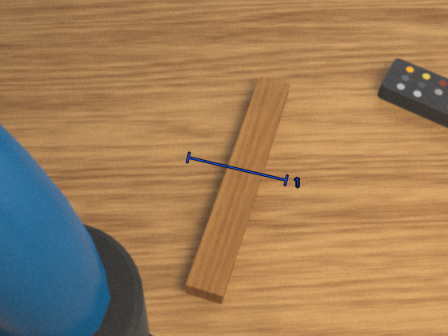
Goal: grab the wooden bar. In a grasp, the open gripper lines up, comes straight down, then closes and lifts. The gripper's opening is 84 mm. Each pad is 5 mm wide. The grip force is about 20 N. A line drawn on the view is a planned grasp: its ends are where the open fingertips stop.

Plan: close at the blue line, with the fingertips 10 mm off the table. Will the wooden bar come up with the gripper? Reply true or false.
true
